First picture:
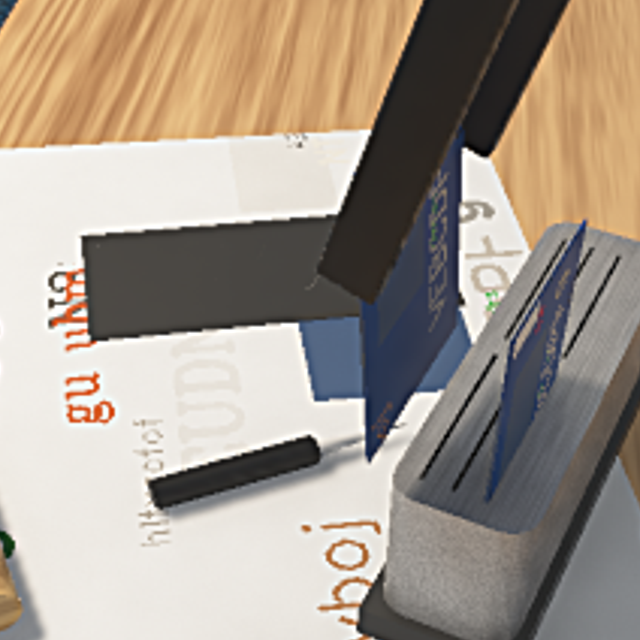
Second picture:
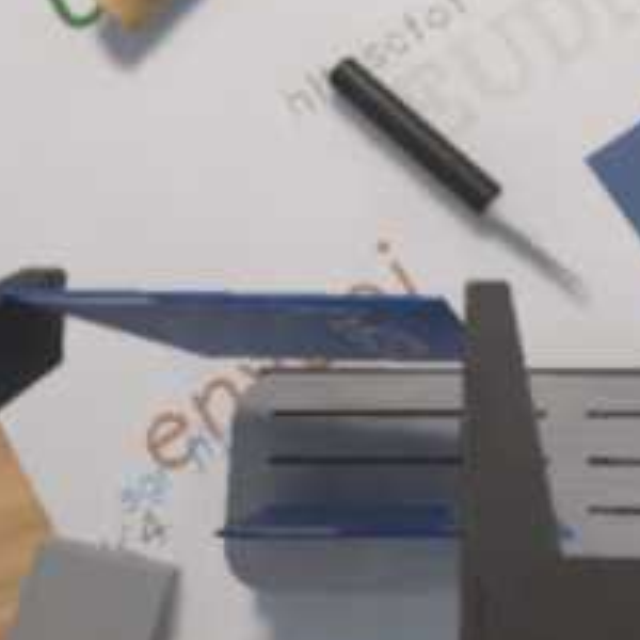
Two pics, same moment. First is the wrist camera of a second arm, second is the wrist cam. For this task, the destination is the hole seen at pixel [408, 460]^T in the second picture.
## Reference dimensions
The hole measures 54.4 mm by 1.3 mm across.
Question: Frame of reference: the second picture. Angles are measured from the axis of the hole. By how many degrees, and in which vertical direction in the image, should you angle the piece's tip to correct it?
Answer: 2° up

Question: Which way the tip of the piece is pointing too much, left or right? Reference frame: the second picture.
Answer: It points too much to the right.

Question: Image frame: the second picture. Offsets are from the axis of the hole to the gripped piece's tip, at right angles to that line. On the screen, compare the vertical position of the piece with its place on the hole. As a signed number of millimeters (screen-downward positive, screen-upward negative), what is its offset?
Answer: -18.6 mm

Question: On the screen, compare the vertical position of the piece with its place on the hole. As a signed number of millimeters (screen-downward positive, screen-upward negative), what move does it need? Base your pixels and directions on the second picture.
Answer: +18.6 mm

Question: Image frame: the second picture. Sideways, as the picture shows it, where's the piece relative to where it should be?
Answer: Too far left

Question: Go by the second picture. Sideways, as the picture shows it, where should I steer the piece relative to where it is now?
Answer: Further right
